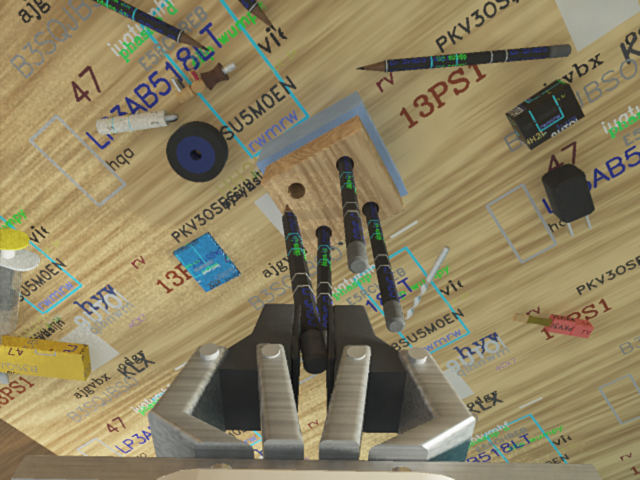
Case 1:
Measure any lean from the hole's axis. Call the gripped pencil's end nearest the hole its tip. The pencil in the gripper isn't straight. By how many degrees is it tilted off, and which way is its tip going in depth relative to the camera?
6°, tip away from the camera

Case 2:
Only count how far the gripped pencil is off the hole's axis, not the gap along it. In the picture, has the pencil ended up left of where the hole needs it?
Yes

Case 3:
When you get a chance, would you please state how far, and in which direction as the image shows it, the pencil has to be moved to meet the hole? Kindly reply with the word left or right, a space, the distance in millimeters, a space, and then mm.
right 4.2 mm

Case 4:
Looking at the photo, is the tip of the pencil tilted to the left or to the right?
To the left.

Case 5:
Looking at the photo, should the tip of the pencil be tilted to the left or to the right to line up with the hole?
To the right.
